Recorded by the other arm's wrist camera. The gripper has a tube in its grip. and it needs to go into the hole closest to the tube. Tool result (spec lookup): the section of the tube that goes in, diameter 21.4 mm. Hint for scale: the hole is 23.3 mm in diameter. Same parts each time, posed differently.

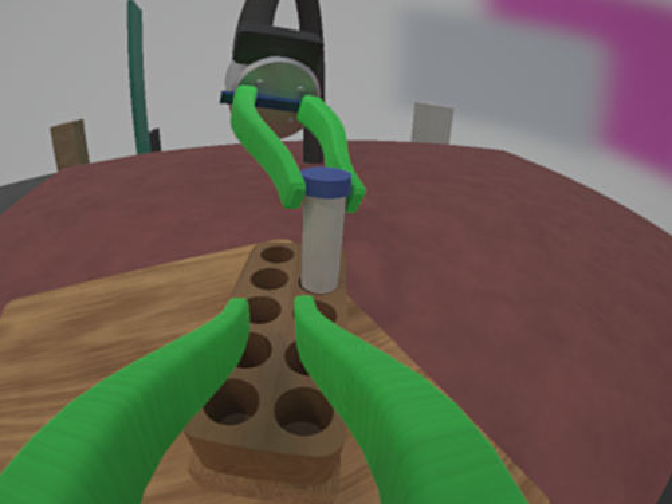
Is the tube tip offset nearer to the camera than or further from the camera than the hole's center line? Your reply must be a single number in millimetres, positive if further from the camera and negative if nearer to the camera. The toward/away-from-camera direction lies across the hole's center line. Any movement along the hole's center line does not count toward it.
-2
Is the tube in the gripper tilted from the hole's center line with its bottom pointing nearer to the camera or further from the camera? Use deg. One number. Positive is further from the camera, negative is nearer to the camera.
0
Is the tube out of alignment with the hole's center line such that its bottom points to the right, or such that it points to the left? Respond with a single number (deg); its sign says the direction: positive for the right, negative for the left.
0
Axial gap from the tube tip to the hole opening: 0 mm

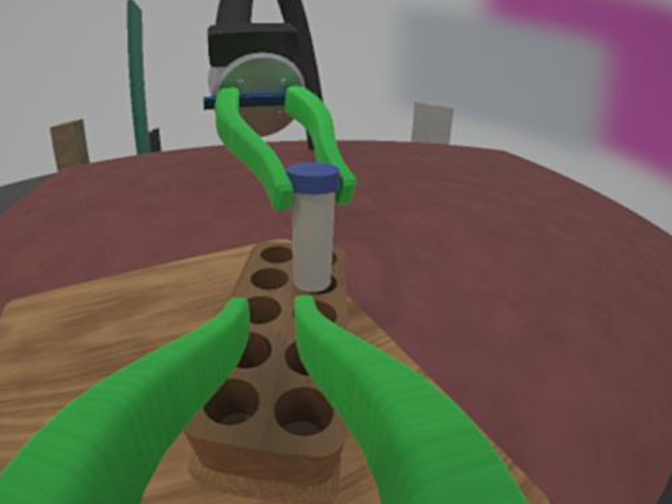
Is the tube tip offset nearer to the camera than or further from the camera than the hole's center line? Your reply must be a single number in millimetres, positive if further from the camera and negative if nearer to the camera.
-5
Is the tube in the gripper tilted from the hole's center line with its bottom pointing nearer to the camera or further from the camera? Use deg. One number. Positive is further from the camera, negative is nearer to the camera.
1
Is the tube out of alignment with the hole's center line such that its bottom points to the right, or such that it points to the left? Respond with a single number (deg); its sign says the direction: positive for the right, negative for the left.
2
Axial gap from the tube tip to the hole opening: 3 mm

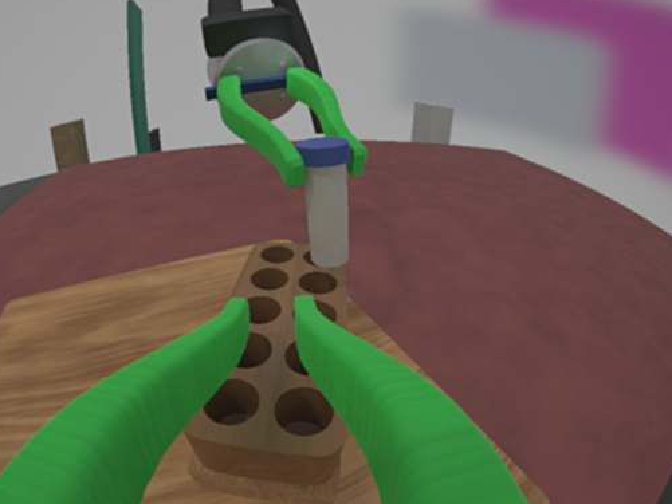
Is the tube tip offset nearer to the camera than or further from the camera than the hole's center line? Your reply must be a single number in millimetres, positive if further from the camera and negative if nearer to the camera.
1
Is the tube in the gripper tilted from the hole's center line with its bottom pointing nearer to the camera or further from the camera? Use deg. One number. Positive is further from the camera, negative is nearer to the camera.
3
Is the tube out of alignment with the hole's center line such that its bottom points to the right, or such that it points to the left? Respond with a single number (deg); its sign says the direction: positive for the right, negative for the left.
6
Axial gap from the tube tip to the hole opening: 16 mm

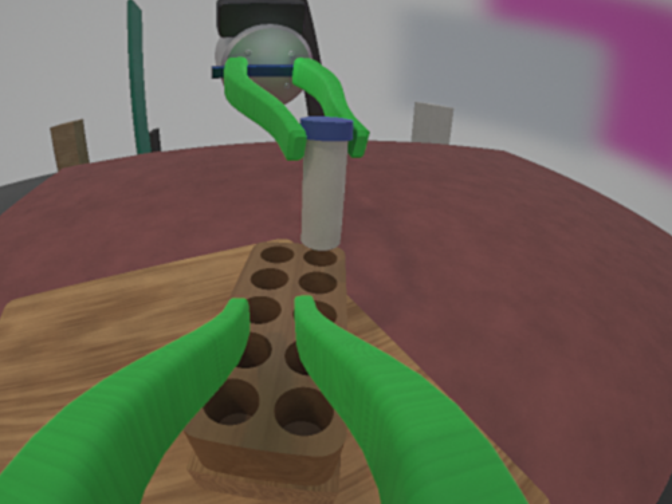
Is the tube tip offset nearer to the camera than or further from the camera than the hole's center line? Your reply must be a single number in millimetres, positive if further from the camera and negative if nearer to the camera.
0
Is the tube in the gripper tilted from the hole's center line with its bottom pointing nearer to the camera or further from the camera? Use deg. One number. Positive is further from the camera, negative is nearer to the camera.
0
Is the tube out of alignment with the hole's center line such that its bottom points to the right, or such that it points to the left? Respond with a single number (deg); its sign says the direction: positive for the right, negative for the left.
0
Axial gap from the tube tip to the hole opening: 27 mm

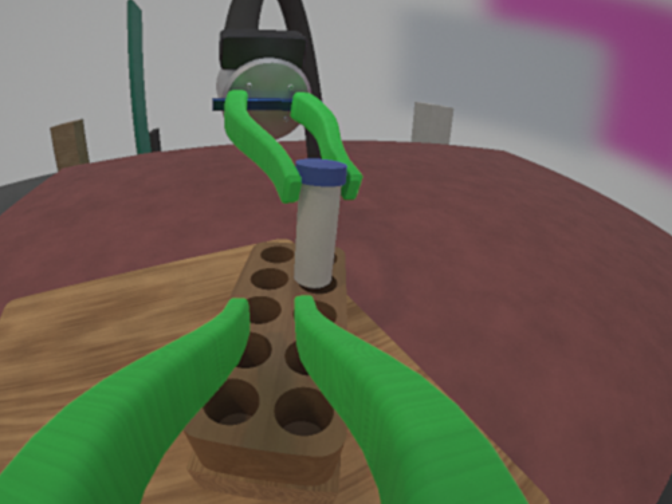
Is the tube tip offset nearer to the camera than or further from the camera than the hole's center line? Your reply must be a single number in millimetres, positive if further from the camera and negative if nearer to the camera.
-4
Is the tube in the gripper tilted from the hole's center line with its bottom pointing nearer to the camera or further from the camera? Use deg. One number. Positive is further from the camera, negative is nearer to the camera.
-4
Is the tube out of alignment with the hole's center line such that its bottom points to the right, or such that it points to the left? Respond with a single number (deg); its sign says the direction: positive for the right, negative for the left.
-1
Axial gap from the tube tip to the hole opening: 5 mm
